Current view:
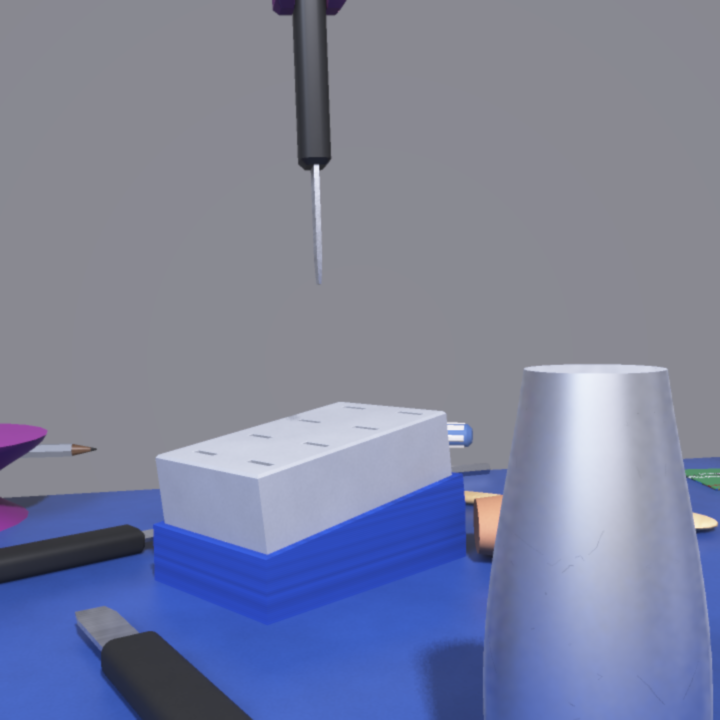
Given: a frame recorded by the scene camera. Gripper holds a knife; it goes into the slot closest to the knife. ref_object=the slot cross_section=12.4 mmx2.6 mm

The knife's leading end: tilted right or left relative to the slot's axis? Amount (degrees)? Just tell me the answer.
Left, 4.3 deg
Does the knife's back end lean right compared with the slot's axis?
Yes
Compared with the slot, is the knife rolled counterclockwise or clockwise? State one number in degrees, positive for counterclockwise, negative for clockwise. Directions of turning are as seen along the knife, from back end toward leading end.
-36.6
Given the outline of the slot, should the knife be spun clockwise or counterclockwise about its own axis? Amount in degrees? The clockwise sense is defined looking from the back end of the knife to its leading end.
Counterclockwise, 36.6 deg
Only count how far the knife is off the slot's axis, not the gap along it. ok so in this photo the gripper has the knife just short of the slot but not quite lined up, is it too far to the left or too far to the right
too far to the right
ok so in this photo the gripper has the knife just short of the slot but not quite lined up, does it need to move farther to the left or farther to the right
farther to the left
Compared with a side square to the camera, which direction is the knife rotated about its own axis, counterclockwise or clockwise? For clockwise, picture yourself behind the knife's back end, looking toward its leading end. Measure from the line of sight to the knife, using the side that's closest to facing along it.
Counterclockwise
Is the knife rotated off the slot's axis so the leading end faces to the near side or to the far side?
Near side
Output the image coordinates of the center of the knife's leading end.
(318, 284)
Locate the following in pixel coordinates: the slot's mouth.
(315, 444)
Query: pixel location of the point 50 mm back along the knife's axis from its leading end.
(313, 130)
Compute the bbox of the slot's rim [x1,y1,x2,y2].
[301, 441, 331, 446]
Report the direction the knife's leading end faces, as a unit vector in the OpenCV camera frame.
[0.03, 1.00, 0.07]
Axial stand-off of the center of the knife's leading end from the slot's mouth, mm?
53.9 mm
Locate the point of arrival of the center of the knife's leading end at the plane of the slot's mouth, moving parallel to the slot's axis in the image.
(336, 442)
